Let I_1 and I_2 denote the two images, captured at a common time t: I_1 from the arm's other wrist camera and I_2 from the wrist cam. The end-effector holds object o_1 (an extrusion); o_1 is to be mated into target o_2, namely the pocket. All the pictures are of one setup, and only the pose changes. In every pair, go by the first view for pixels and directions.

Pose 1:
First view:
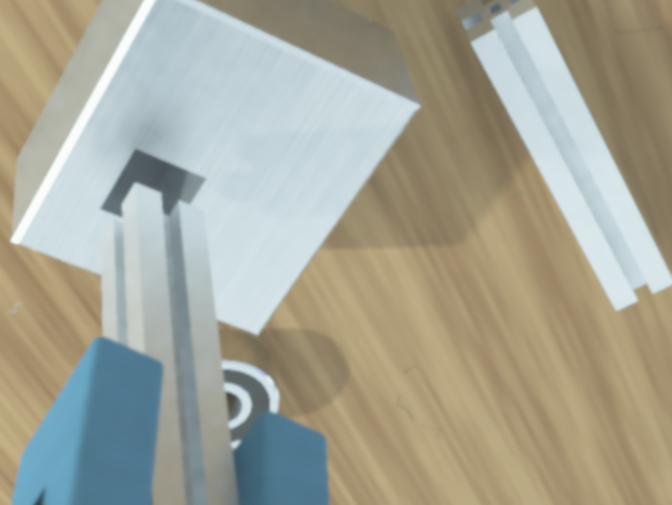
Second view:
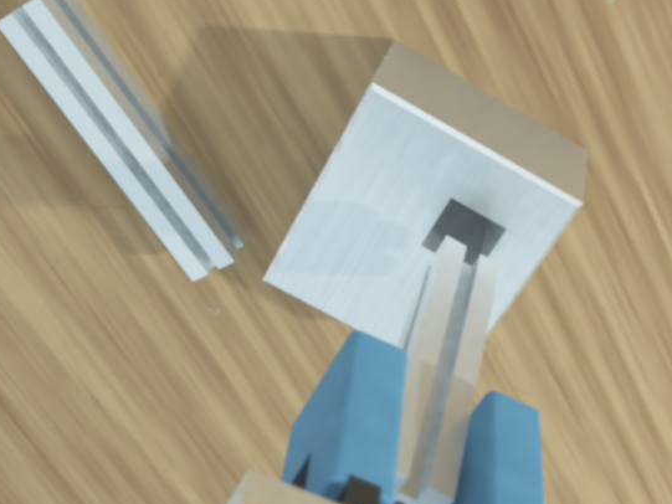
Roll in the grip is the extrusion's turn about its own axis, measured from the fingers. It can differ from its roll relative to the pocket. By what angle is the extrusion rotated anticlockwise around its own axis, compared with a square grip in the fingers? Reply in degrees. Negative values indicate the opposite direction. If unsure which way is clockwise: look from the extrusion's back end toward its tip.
0
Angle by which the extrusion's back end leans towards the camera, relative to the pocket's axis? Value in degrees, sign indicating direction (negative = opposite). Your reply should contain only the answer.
0
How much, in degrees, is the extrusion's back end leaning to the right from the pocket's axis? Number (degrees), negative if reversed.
0
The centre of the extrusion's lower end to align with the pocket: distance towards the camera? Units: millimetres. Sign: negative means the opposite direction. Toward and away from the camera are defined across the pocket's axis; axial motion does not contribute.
-1
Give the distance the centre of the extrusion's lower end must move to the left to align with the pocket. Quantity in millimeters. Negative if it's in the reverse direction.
0
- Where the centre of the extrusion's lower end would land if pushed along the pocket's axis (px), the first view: [149, 185]

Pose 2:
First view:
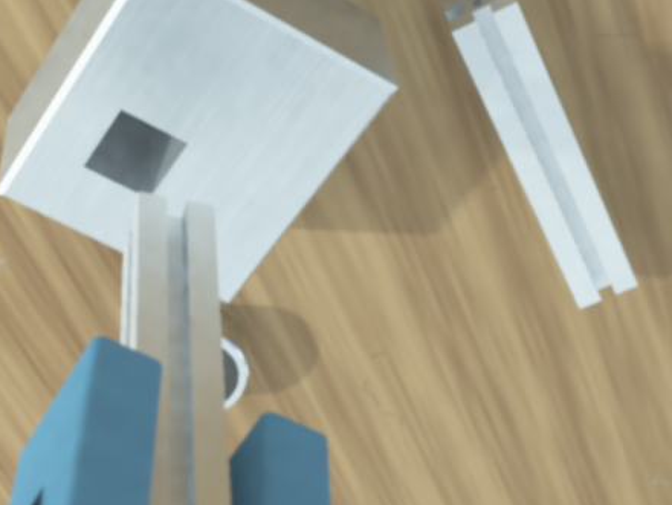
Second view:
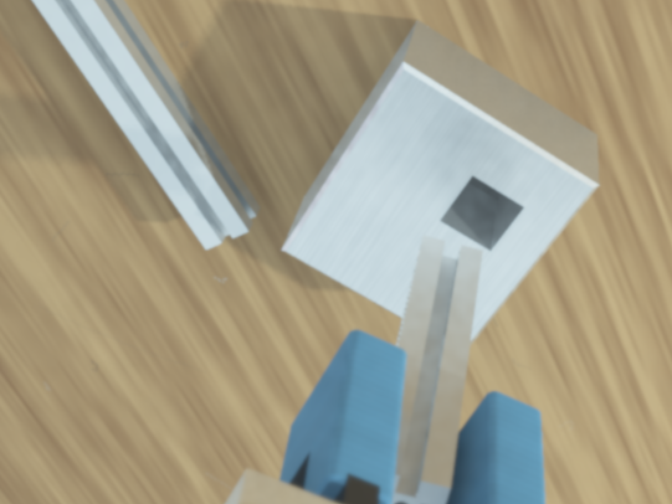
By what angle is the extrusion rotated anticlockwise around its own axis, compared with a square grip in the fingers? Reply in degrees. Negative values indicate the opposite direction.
15
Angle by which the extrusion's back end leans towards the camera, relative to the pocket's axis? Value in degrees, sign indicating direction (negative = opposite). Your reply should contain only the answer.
0
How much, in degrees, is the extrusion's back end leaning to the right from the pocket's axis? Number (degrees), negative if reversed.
0
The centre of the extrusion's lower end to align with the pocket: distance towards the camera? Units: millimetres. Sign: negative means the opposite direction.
0
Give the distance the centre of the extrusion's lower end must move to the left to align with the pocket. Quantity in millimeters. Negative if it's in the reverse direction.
5
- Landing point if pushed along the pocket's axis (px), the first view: [167, 153]

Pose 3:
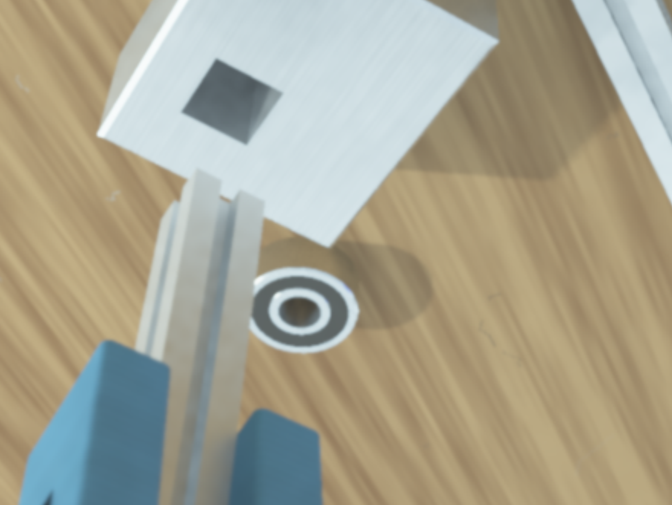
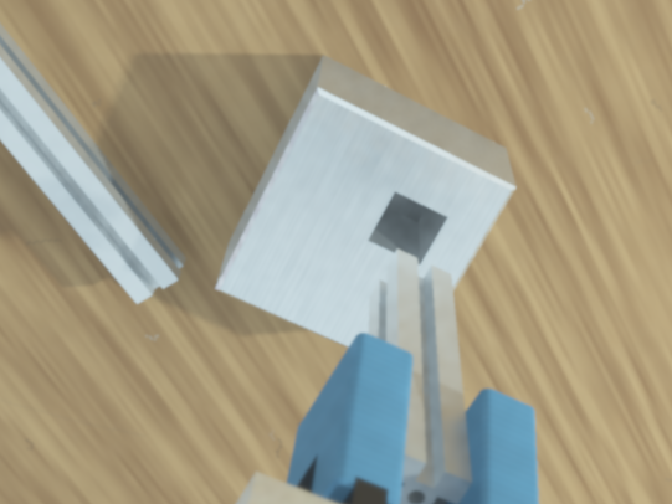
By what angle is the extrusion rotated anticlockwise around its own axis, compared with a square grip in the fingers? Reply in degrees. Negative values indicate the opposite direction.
0
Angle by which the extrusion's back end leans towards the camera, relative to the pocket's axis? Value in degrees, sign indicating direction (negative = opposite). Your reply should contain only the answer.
0
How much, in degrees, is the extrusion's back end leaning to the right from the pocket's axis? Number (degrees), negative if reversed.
0
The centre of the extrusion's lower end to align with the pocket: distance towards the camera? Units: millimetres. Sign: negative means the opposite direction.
0
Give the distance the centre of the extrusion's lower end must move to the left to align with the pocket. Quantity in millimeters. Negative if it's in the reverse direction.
0
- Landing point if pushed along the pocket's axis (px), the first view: [230, 103]

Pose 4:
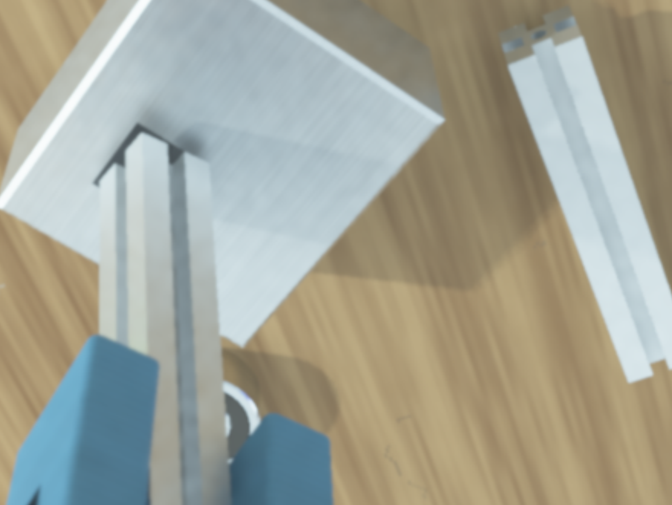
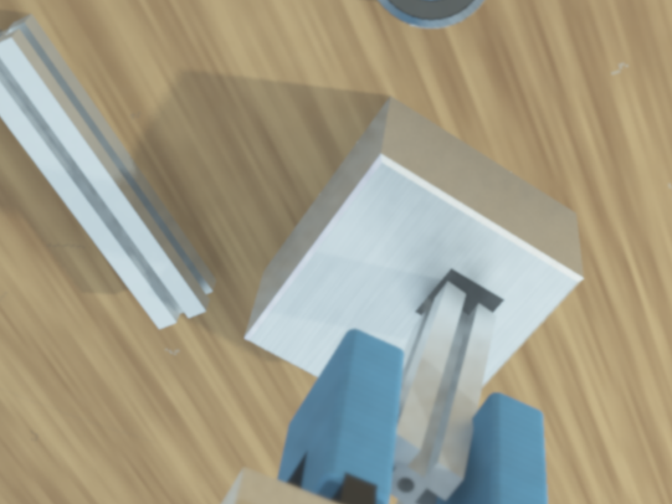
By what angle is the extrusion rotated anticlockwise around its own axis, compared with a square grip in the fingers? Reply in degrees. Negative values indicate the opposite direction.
-7
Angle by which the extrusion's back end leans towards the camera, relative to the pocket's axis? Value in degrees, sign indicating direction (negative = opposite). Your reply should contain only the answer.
-15
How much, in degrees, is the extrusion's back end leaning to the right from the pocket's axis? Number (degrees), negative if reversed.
7
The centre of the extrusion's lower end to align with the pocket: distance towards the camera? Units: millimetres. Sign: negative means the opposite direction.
-2
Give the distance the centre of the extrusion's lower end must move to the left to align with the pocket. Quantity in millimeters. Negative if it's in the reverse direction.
0
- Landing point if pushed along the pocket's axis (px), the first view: [155, 163]

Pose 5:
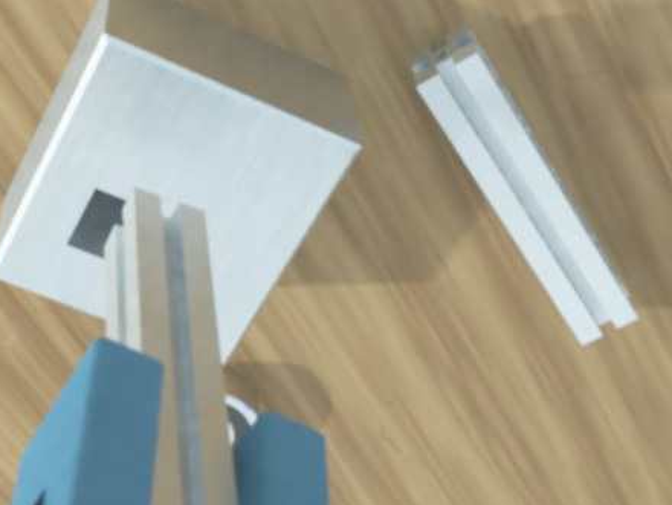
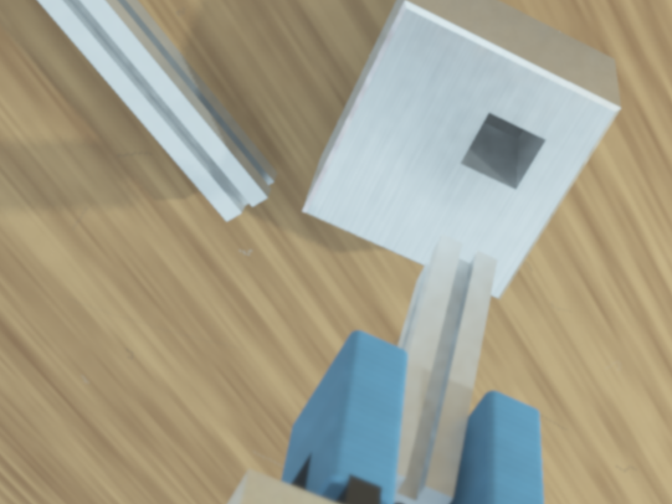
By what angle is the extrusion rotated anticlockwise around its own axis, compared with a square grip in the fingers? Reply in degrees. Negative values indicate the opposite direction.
4
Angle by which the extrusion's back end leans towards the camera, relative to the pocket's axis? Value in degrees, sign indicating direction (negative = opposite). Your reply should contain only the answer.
-1
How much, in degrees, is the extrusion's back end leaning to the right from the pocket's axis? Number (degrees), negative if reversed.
4
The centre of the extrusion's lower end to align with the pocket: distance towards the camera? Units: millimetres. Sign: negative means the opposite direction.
-13
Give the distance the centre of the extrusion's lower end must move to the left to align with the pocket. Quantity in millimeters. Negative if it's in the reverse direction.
5
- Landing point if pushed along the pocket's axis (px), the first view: [158, 156]
